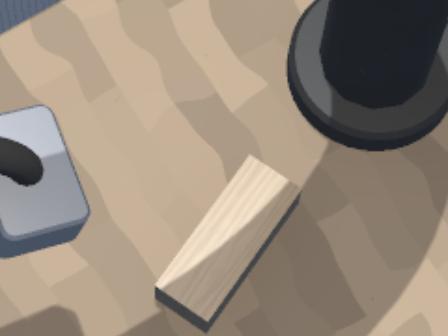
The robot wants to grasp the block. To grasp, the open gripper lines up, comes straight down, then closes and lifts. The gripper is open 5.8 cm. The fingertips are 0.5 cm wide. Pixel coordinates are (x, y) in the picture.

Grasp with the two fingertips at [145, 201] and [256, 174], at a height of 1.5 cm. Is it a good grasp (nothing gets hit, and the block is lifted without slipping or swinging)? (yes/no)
no
